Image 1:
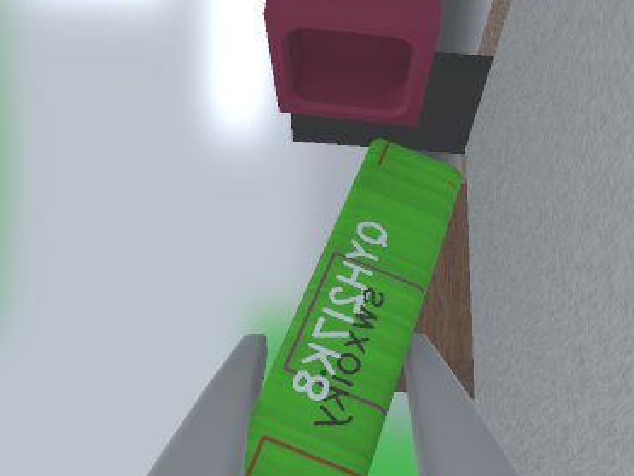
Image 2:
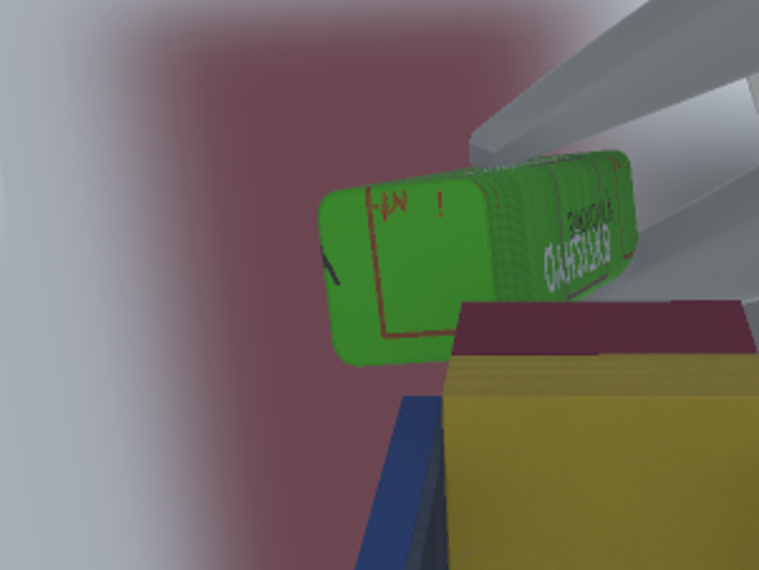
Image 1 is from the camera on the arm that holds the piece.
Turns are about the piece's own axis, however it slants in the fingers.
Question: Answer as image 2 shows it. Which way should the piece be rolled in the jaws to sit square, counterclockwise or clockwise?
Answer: Clockwise
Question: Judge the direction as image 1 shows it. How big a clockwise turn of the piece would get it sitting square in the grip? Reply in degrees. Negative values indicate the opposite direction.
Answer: -12
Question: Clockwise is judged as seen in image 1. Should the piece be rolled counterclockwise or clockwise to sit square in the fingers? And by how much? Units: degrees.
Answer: 12 degrees counterclockwise
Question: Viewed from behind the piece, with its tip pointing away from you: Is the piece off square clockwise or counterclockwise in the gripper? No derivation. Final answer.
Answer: Clockwise
